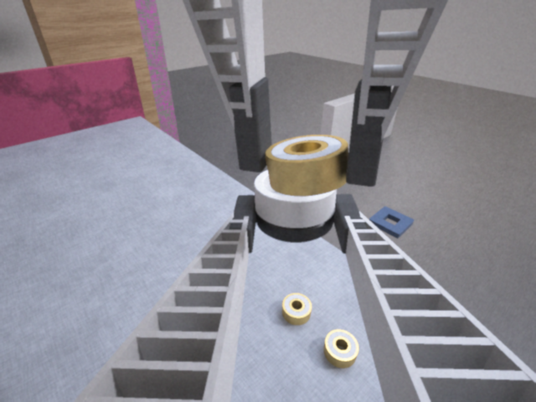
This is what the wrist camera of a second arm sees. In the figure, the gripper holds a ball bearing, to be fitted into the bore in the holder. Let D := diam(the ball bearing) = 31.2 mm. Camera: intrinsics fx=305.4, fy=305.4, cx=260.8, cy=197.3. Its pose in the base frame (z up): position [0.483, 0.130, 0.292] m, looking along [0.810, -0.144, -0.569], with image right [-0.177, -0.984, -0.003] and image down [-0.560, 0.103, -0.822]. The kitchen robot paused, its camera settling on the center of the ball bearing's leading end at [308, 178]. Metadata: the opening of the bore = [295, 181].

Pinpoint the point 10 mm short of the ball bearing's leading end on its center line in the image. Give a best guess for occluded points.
[306, 154]
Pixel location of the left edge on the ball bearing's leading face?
[270, 181]
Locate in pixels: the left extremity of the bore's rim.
[263, 180]
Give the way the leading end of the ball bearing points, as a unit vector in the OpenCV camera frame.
[0.16, 0.88, 0.44]
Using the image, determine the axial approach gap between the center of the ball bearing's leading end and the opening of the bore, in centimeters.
1.5 cm
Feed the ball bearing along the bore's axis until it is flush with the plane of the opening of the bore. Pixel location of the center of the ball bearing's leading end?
[307, 209]
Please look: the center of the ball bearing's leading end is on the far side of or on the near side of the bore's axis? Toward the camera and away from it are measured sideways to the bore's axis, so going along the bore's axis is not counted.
Near side
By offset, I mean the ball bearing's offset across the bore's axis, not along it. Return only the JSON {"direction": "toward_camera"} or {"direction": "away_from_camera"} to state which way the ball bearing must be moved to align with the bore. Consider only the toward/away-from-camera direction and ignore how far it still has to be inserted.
{"direction": "away_from_camera"}
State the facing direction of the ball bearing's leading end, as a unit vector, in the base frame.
[-0.16, -0.13, -0.98]
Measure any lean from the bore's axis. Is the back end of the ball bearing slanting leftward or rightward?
It slants leftward.
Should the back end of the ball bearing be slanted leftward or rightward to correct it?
It should be slanted rightward.
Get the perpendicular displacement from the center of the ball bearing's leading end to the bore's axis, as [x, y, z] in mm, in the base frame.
[27.0, -2.3, -2.7]
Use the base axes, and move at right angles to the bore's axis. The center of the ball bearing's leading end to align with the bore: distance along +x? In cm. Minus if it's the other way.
+2.7
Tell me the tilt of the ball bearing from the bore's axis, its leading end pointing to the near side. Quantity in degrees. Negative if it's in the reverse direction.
+1.6
